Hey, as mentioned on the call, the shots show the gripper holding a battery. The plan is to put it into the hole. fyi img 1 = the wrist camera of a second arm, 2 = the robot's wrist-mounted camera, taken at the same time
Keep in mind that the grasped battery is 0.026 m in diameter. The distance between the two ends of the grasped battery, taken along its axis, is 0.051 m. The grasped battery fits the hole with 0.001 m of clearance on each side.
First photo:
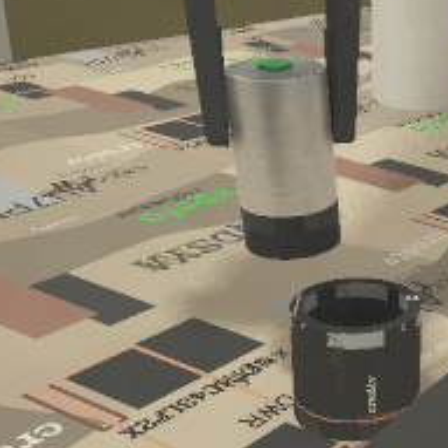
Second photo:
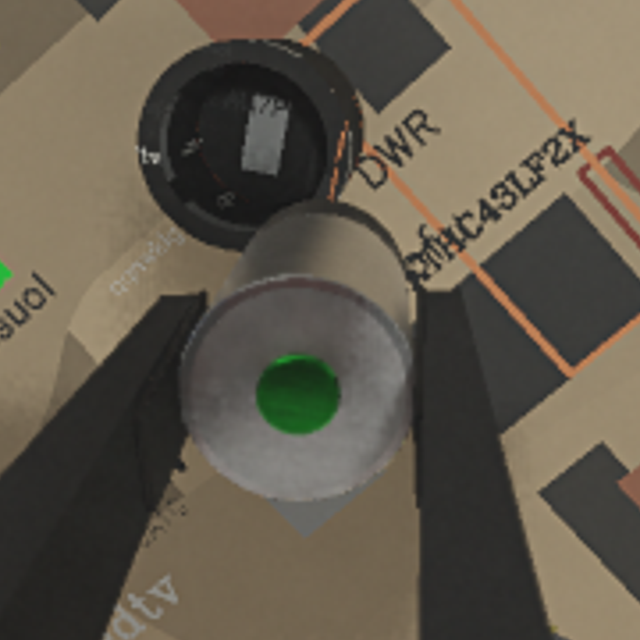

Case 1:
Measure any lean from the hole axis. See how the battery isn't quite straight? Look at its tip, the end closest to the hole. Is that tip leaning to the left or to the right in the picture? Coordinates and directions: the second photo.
Left
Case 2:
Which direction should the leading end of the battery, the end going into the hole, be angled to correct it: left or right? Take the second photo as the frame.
right
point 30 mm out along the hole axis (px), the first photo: [354, 203]
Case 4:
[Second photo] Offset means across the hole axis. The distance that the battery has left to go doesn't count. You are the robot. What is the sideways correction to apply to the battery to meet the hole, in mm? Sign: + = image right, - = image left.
-14.2 mm
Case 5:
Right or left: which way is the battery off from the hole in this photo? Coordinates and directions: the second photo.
It's off to the right.
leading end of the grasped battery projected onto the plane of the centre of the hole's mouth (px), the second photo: [331, 262]
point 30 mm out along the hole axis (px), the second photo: [200, 173]
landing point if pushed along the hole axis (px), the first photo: [295, 279]
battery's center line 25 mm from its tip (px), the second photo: [313, 325]
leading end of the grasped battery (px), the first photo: [294, 241]
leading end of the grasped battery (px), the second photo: [323, 279]
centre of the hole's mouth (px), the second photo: [243, 148]
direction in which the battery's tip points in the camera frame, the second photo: [-0.05, -0.21, 0.98]
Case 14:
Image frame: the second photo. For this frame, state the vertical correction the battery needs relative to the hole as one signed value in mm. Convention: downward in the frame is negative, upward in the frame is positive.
+19.5 mm
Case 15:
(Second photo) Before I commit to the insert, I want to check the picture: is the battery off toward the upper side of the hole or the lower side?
It's off toward the lower side in the picture.
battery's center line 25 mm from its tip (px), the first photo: [284, 158]
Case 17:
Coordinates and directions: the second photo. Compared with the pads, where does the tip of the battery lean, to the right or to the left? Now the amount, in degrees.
3° left
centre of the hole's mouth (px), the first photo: [356, 304]
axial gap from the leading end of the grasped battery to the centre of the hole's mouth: 11.7 mm
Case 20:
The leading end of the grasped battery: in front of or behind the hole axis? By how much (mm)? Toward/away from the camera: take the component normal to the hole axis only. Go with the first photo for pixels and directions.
17.8 mm behind
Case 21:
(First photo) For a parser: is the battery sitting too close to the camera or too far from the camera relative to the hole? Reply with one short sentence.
It is too far from the camera.
